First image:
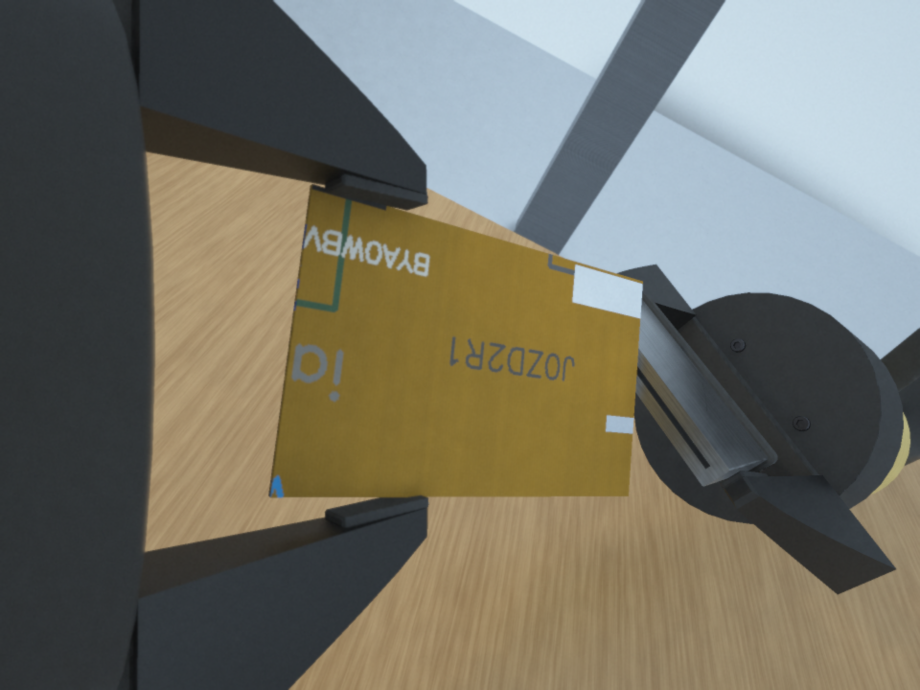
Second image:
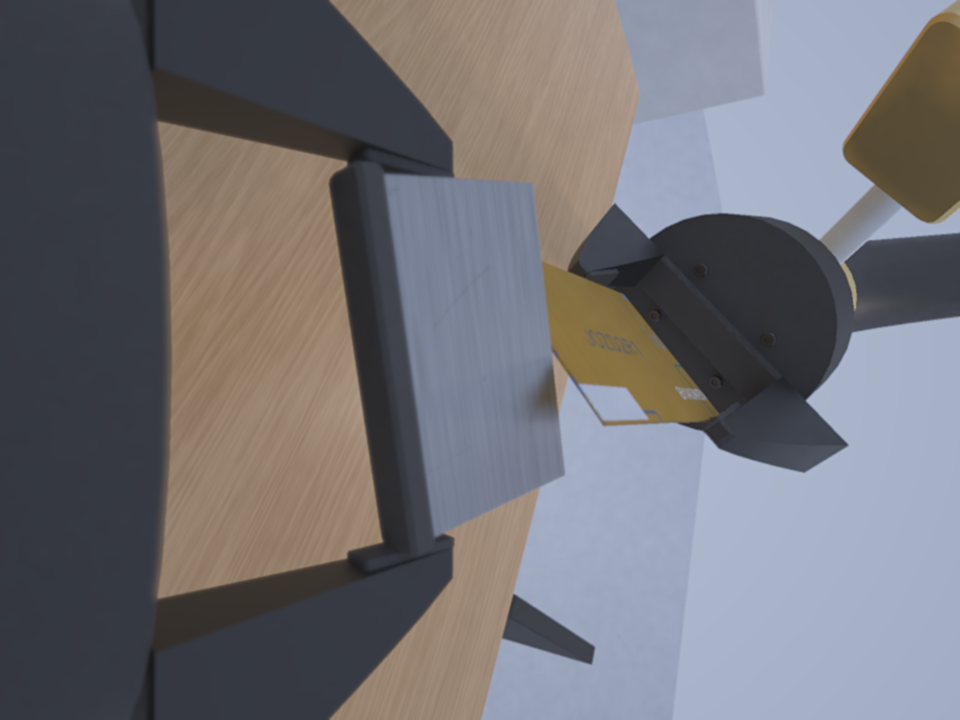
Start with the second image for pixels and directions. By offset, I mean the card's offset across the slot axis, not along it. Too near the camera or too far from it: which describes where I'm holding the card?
Too far from it.
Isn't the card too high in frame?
Yes
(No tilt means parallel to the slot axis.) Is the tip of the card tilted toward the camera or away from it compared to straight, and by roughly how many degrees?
Toward the camera, 12°
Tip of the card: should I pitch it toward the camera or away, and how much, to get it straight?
Away, 12°
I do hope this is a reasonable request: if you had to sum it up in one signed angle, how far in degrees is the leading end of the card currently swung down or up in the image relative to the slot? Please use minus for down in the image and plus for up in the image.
+12°
